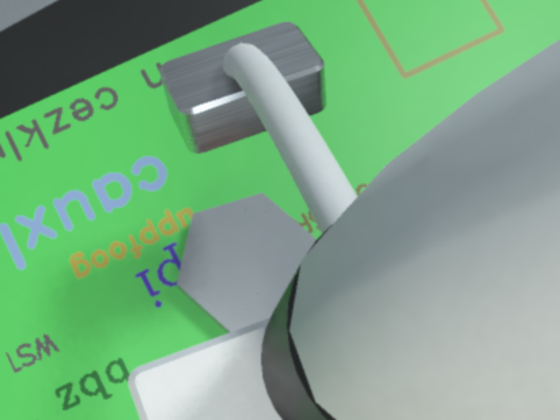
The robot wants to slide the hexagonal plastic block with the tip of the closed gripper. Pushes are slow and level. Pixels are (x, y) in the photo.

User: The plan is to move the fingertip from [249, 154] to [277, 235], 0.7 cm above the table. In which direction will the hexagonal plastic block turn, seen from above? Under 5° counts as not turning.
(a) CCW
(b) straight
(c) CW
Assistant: c
